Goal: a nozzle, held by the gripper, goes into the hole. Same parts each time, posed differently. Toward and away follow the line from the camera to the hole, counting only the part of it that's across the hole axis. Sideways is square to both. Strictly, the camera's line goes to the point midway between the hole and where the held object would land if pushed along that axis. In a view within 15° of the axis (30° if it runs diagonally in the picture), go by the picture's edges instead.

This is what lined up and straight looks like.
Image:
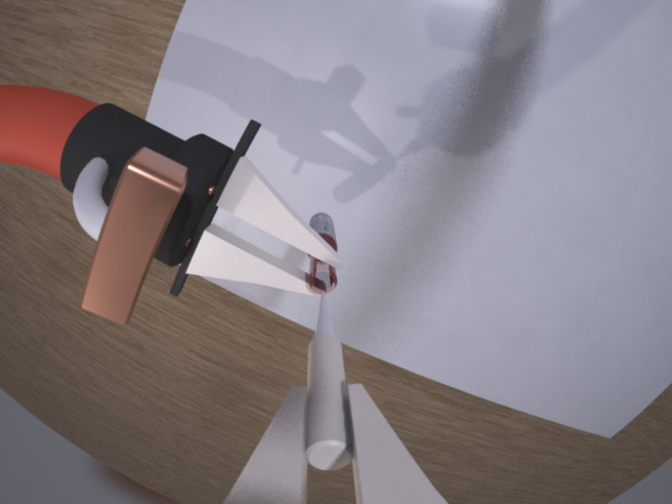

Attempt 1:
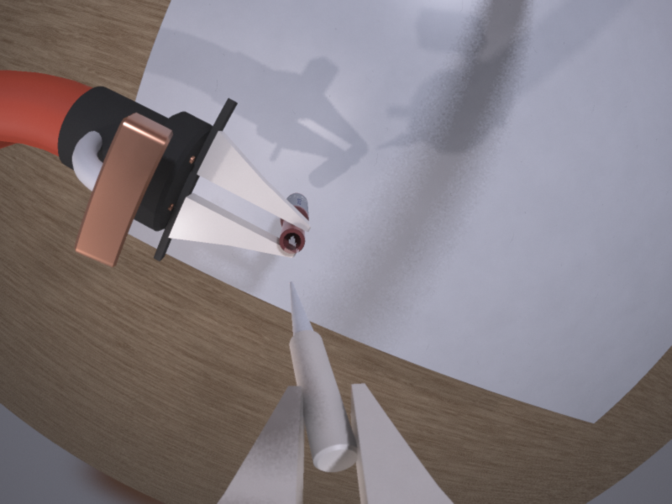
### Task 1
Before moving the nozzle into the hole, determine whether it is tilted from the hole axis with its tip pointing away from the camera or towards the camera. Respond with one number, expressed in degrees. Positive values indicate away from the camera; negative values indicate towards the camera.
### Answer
-4
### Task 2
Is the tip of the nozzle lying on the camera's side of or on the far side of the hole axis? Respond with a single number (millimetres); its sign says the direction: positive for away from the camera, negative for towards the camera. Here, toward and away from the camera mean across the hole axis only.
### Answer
10.5
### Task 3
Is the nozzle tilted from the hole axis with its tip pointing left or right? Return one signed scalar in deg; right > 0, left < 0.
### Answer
-8
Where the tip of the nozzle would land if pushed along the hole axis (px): [293, 256]
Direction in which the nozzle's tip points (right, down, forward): [-0.22, -0.36, 0.91]

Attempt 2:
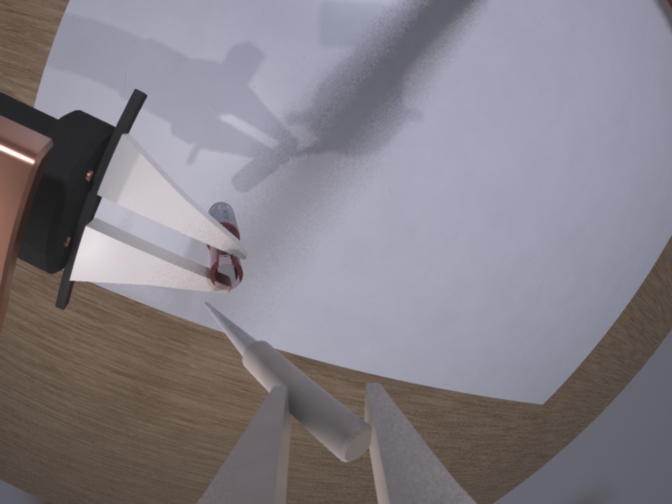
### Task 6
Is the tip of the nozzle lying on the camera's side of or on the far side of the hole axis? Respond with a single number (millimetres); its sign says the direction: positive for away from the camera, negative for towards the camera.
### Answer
15.0
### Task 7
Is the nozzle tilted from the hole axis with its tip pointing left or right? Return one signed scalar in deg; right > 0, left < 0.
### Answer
-21
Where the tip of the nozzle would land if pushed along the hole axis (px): [206, 302]
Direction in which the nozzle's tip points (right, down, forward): [-0.65, -0.26, 0.72]

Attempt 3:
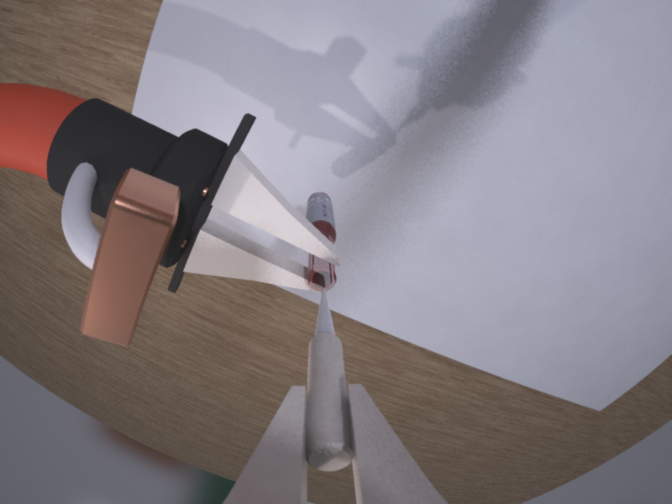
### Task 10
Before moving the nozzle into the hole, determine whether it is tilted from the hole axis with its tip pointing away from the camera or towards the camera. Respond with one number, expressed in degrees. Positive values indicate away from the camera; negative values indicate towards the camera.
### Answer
6
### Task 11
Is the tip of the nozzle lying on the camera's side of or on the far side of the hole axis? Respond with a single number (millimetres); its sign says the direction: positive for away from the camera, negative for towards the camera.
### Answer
-2.6
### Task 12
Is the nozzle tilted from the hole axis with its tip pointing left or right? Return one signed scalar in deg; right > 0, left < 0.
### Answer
0
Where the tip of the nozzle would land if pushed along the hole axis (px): [323, 275]
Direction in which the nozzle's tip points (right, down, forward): [-0.04, -0.32, 0.95]

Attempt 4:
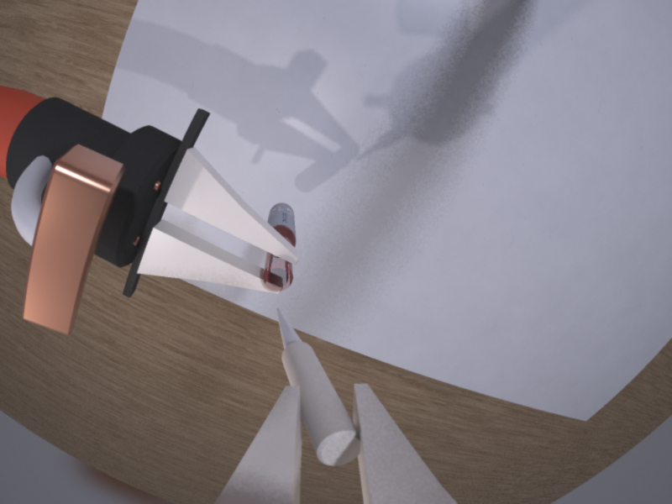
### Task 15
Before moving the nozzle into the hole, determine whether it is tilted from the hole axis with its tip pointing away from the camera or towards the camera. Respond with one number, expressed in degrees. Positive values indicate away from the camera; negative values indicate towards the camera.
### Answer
8
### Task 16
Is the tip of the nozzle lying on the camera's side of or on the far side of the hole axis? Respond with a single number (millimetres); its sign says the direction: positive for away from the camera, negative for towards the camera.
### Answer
14.1
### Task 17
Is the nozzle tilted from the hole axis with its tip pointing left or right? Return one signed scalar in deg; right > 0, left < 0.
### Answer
-9
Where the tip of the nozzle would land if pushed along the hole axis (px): [278, 300]
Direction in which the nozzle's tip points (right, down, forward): [-0.30, -0.20, 0.93]

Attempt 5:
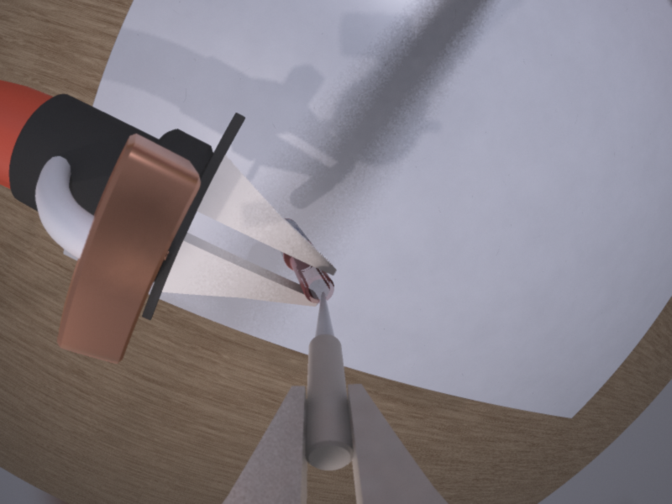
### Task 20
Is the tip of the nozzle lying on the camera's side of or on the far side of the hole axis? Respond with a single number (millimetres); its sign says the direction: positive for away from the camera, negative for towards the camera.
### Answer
2.9
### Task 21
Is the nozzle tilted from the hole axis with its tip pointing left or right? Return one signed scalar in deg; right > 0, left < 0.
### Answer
11
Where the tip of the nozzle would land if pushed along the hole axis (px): [323, 292]
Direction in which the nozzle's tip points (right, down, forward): [-0.05, -0.30, 0.95]

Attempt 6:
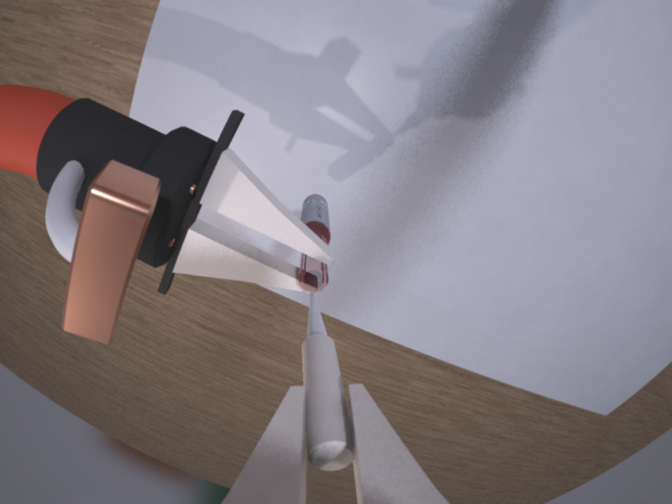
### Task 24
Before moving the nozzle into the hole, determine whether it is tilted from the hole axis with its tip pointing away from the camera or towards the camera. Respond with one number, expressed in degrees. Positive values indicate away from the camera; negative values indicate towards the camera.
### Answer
5
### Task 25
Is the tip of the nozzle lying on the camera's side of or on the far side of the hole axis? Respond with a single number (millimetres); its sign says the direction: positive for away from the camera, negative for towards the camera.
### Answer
2.1
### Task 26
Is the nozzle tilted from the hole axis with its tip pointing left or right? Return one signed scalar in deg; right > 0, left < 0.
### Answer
-3
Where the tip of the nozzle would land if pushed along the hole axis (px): [312, 282]
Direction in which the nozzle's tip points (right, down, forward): [-0.11, -0.31, 0.95]

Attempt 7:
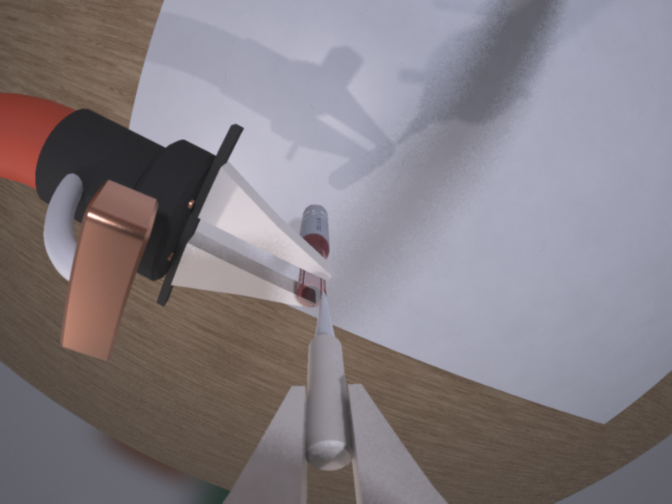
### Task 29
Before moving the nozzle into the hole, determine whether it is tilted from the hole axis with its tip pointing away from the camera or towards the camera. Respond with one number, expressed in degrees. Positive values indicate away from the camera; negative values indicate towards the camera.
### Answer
6
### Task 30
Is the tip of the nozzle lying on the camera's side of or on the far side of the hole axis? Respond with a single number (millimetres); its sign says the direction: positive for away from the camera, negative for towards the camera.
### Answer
-5.1
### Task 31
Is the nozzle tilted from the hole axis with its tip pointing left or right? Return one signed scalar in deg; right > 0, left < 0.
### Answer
0
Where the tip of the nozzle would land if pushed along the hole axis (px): [323, 287]
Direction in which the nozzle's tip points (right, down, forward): [-0.05, -0.30, 0.95]
